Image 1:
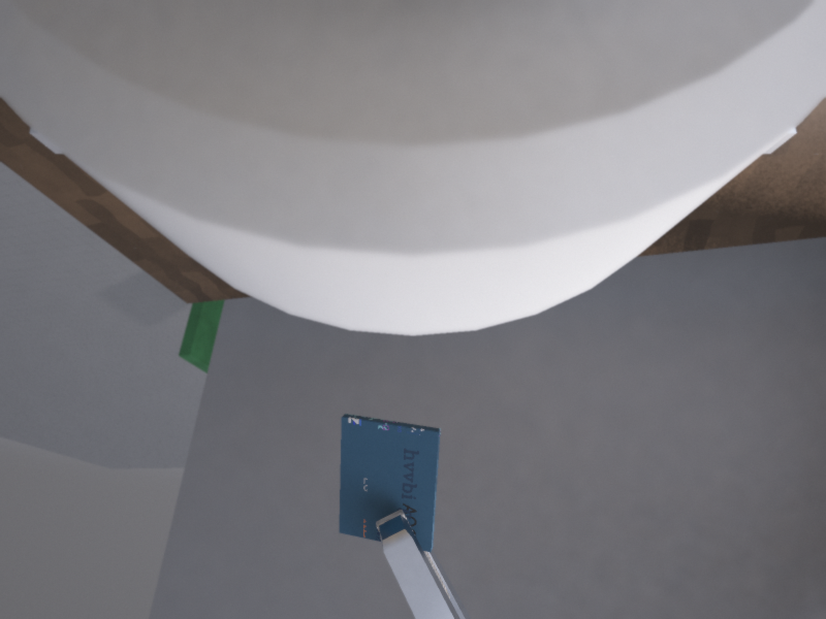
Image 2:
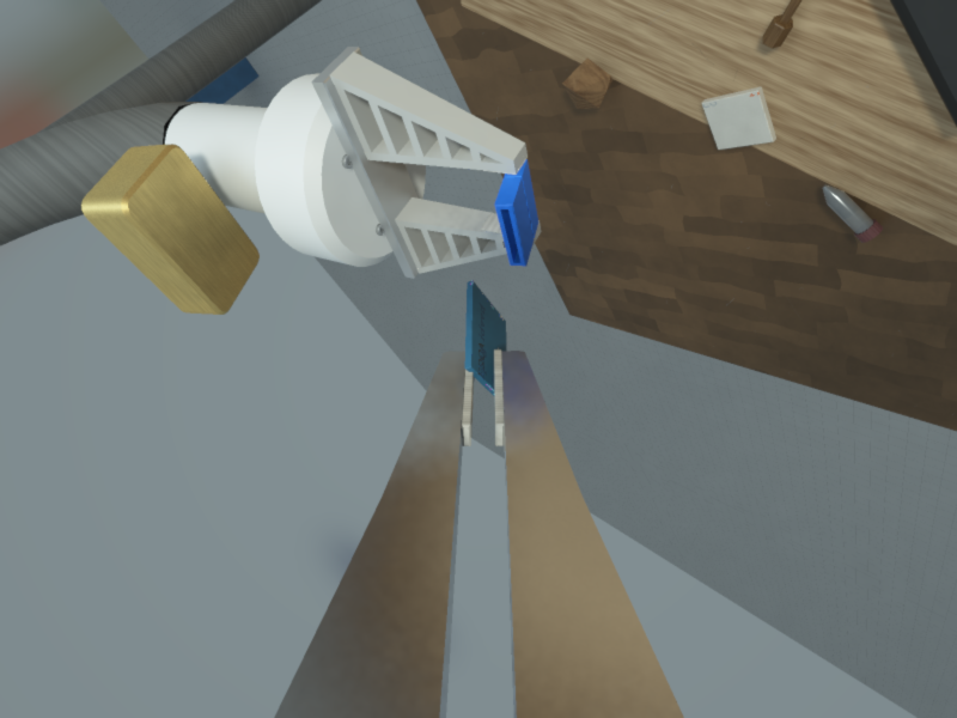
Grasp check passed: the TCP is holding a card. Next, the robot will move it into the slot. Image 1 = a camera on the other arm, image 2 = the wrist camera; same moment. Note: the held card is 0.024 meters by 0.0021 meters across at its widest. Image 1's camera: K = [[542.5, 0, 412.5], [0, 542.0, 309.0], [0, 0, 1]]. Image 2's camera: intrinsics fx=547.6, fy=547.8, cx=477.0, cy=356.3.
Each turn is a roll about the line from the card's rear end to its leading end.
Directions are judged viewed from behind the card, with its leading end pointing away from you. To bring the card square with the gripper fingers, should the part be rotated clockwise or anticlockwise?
Clockwise

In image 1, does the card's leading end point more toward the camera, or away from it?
Toward

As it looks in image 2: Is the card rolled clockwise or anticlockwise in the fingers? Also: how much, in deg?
26° anticlockwise

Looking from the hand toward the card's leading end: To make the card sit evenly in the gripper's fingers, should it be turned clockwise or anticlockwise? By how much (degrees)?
26° clockwise

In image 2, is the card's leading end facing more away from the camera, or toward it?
Away
